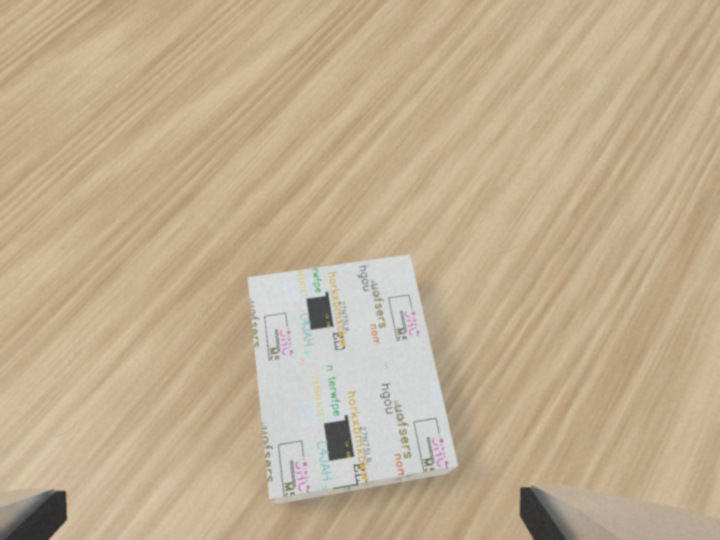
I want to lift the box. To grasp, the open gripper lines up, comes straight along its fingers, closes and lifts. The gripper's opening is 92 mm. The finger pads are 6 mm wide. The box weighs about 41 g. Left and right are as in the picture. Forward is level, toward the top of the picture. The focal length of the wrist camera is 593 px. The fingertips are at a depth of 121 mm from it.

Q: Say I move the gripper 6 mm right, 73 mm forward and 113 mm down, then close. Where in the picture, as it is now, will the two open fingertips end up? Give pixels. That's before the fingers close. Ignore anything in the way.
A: (230, 337) and (444, 337)

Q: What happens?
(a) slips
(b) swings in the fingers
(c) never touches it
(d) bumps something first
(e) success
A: e
